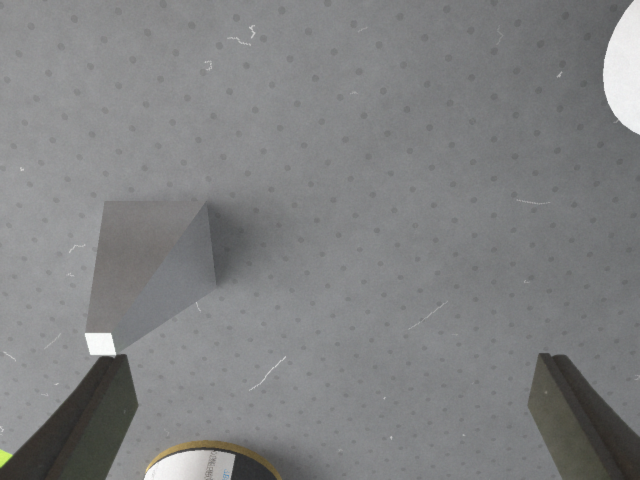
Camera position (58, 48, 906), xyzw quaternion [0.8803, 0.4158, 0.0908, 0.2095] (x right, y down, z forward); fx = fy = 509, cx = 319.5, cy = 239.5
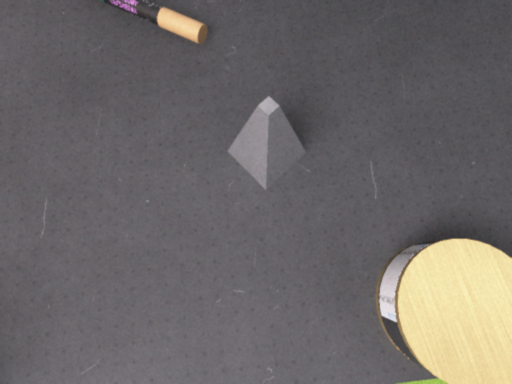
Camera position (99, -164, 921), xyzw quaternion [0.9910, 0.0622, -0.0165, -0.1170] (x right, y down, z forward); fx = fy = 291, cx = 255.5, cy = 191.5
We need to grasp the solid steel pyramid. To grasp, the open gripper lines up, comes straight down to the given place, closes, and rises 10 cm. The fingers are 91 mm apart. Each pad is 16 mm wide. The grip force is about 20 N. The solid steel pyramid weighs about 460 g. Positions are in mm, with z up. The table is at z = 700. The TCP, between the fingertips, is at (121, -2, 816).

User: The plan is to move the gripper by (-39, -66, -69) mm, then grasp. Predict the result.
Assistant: It's held firmly, and lifts cleanly.
